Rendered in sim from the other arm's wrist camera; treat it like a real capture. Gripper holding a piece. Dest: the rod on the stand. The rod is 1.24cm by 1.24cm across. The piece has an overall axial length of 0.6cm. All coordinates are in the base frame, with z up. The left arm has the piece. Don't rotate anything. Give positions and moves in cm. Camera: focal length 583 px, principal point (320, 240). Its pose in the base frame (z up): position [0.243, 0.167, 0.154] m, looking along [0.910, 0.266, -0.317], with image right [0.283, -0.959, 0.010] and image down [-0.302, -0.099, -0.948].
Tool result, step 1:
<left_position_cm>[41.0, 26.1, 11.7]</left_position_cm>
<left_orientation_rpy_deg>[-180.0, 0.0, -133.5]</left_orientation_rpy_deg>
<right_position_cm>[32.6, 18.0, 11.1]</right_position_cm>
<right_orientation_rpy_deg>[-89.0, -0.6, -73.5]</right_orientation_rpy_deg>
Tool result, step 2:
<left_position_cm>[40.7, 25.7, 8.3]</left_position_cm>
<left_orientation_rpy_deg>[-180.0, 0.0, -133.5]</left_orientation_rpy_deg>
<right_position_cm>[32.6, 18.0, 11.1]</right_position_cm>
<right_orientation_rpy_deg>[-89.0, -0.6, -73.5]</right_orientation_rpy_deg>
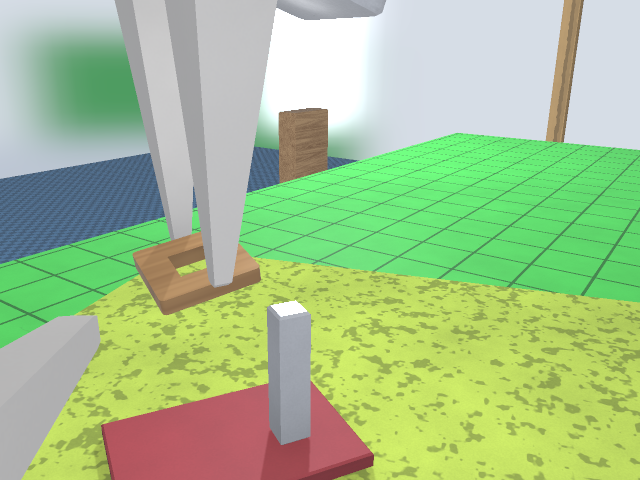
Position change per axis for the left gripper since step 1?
[-0.3, -0.4, -3.4]
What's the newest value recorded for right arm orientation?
[-89.0, -0.6, -73.5]
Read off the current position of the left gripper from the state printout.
[40.7, 25.7, 8.3]
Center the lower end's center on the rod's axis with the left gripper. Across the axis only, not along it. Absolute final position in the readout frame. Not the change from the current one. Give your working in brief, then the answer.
Now at [40.7, 25.7, 8.3]
Move by [2.0, -2.5, 0.0]
x: 40.7 + 2.0 = 42.7
y: 25.7 - 2.5 = 23.2
z: 8.3 + 0.0 = 8.3
Answer: [42.7, 23.2, 8.3]
